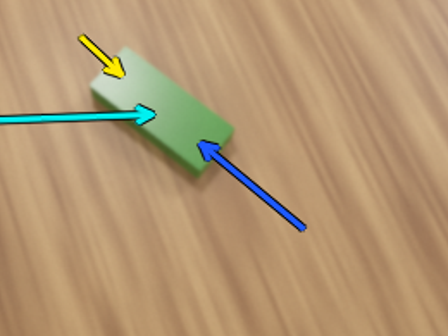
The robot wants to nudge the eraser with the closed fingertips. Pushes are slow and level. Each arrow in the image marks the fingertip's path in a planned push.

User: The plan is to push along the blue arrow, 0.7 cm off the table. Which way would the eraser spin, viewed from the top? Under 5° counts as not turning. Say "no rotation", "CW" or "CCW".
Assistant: no rotation
